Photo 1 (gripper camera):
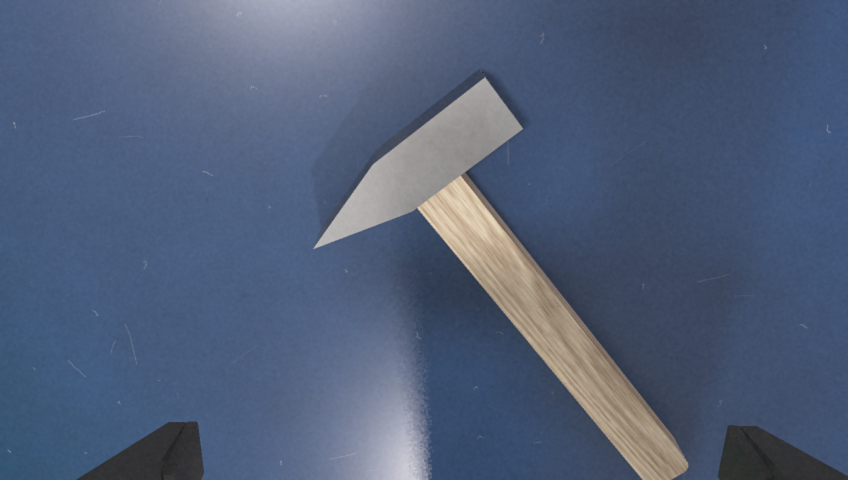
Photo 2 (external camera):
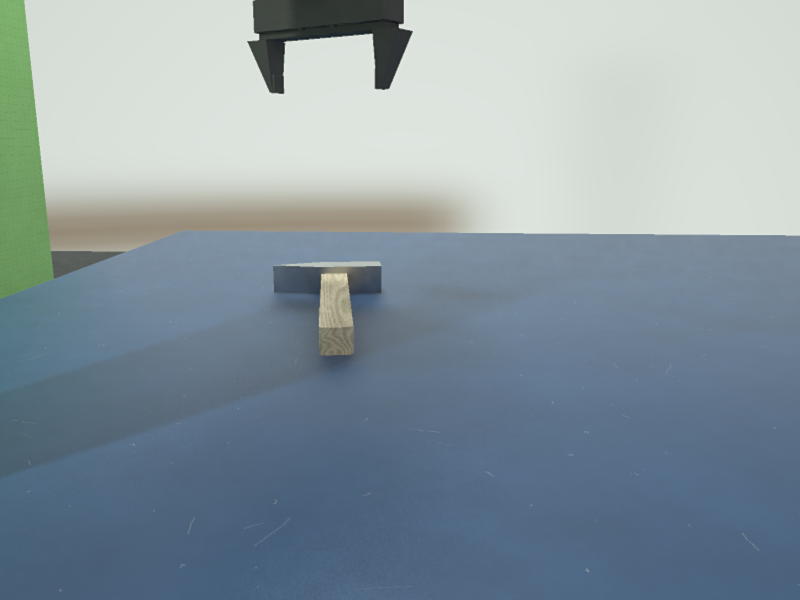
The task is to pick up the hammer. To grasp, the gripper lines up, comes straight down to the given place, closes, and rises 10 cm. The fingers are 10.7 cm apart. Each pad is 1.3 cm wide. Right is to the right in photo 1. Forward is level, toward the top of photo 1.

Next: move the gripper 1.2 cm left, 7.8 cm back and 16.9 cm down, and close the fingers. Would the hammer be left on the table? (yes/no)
yes
